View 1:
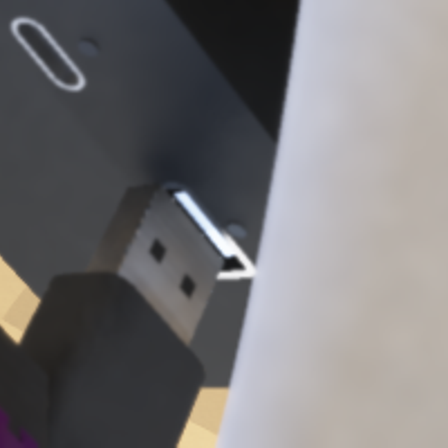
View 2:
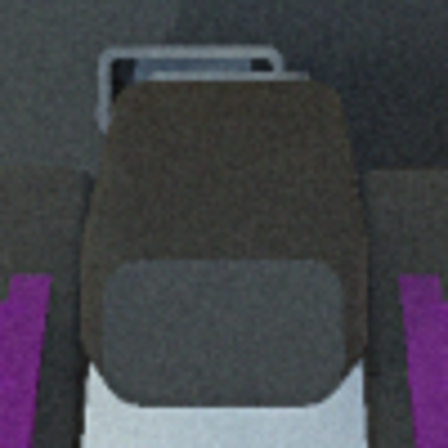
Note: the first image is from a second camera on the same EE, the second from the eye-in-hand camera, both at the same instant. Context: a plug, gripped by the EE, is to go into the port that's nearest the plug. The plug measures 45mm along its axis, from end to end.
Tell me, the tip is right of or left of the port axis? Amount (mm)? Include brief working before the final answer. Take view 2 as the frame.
Tip at (229, 100), port at (191, 92)
Gap along the axis ≈ 1.4 mm
Pushed straight in, it lands at (229, 95)
Its miss has a component of 38.2 px right
Scale that way ≈ 12.78 px/mm
Offset = 38.2 / 12.78 = 3.0 mm
=> 3.0 mm right
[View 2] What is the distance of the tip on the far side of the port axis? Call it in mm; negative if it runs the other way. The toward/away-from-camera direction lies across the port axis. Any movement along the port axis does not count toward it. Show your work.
View 2: tip at (229, 100), port at (191, 92)
View 1: tip at (176, 223), port at (195, 231)
Let g be the gap along the axis, d the offset away from view 2's camera, and s the offset to the right in view 2
s ≈ 3.0 mm
In view 2 it looks 0.4 mm out along the axis: 0.26 g + 0.96 d - 0.03 s = 0.4
In view 1 it looks 0.1 mm out along the axis: 0.86 g - 0.37 d - 0.37 s = 0.1
Solving: g = 1.5 mm, d = 0.1 mm
=> +0.1
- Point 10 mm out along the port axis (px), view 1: (159, 313)
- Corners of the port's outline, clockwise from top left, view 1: (141, 192), (181, 187), (249, 270), (209, 272)
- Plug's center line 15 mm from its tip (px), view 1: (118, 351)
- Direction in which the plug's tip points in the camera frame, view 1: [0.41, -0.65, 0.65]
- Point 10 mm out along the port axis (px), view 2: (187, 129)
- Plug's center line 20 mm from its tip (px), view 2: (227, 184)
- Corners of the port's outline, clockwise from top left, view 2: (109, 57), (272, 57), (272, 126), (109, 126)
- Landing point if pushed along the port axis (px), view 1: (181, 212)
